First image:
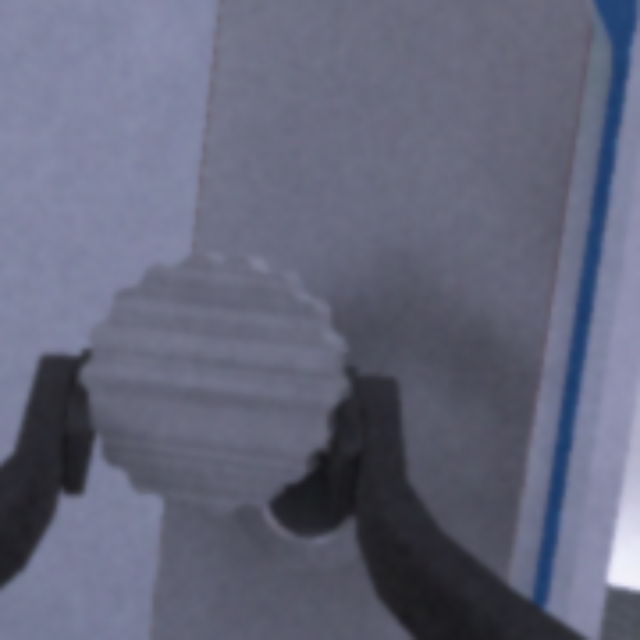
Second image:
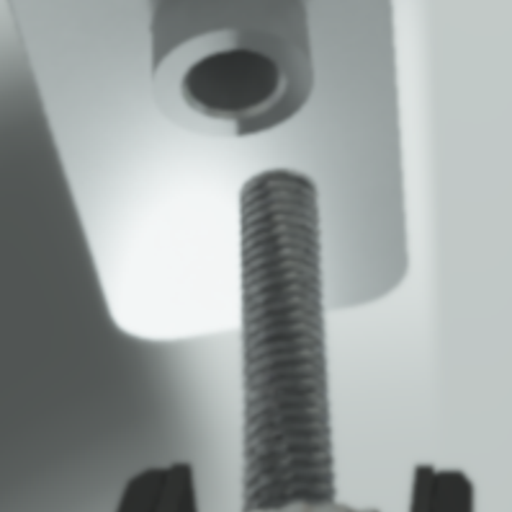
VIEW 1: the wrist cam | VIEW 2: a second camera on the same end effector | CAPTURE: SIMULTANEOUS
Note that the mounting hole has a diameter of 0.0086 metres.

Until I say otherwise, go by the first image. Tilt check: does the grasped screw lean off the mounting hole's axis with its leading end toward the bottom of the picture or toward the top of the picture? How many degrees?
1 degree down
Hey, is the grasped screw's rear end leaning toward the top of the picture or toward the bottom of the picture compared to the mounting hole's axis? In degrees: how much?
1 degree up
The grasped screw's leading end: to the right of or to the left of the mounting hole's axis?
left
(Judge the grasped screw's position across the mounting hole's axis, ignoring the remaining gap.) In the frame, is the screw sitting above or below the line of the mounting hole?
Above
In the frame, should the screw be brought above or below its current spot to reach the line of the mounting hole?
Below
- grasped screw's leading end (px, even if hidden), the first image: (293, 357)
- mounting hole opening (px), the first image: (308, 494)
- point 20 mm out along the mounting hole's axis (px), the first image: (266, 524)
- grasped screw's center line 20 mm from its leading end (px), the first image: (258, 369)
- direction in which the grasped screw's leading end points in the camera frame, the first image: [0.27, -0.15, 0.95]
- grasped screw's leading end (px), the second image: (277, 190)
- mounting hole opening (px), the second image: (234, 85)
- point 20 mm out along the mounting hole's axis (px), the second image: (245, 266)
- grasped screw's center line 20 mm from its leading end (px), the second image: (285, 378)
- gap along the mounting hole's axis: 2.8 mm
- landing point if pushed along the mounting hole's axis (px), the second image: (275, 168)
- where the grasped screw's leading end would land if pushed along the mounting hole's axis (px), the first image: (299, 356)
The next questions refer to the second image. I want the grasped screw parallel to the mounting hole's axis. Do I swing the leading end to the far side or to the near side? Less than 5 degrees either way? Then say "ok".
ok
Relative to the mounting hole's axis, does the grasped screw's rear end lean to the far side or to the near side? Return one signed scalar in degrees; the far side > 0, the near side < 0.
+1
